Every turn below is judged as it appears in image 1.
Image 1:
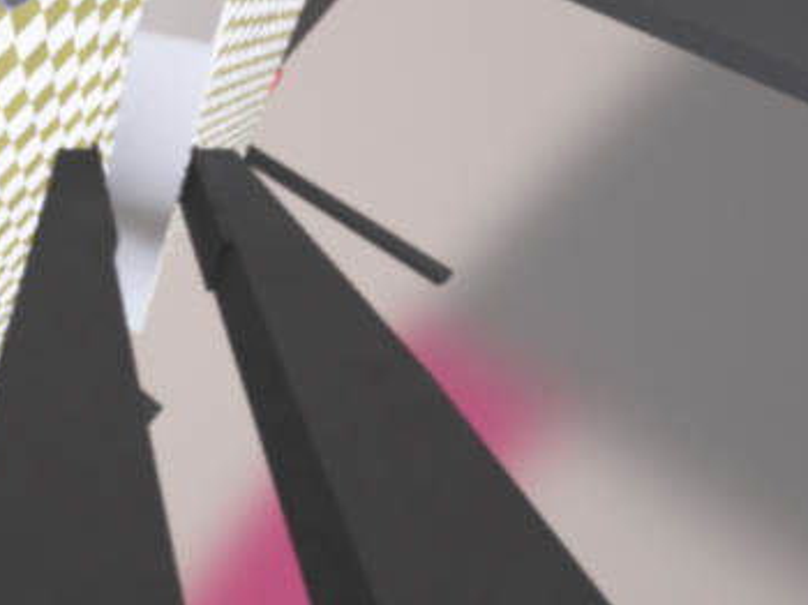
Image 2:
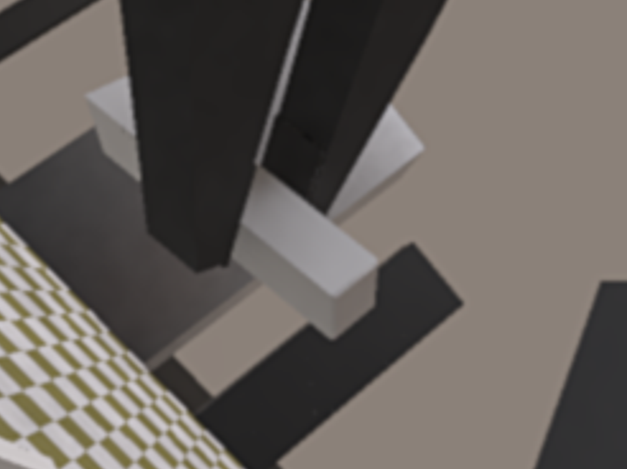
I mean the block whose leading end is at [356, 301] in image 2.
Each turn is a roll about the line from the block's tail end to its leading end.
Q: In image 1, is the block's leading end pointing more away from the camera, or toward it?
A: away

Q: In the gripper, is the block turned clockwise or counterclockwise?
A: clockwise
